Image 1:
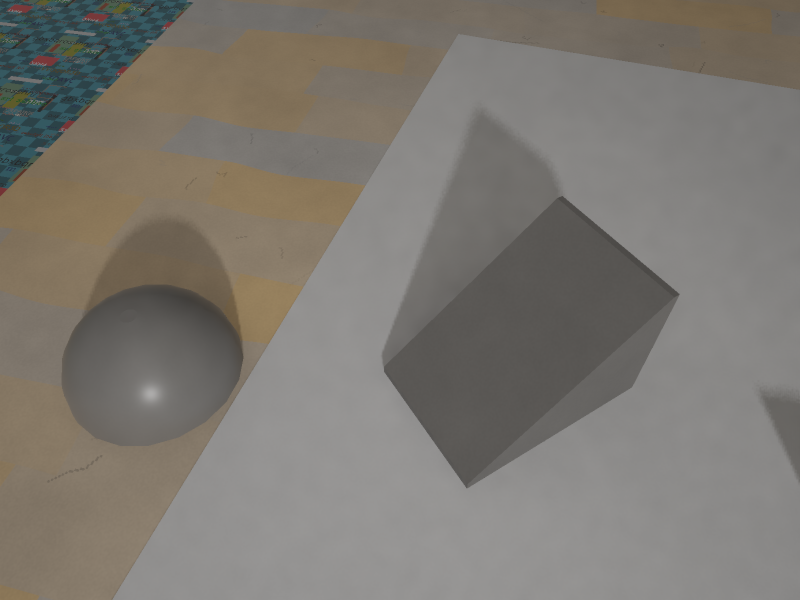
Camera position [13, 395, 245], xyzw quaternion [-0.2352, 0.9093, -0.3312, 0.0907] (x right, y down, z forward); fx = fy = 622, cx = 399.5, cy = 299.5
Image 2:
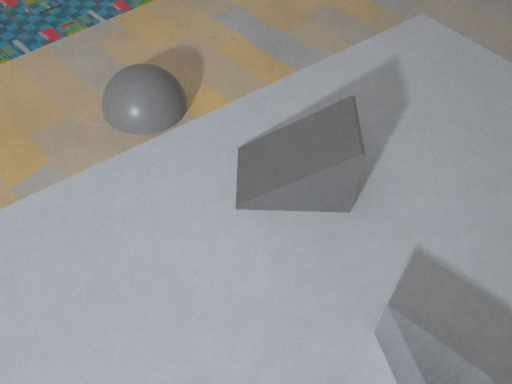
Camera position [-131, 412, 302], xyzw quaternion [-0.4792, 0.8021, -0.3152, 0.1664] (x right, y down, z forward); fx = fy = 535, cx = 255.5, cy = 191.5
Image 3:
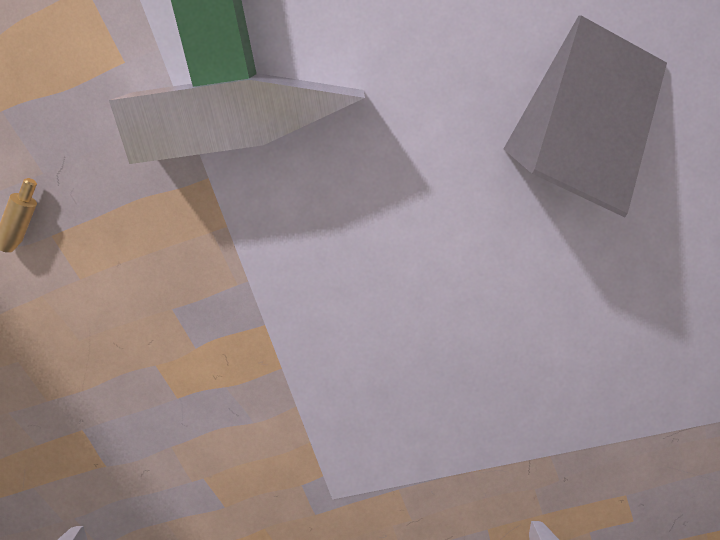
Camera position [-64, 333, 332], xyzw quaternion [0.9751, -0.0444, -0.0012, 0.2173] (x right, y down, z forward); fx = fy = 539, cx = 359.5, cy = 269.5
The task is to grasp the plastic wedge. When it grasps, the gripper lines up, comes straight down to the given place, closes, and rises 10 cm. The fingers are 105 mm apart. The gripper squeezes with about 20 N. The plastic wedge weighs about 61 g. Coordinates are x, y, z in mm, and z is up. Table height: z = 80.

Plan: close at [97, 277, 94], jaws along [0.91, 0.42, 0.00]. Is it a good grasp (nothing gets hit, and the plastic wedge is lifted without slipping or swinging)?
No

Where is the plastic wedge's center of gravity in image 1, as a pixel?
[537, 338]
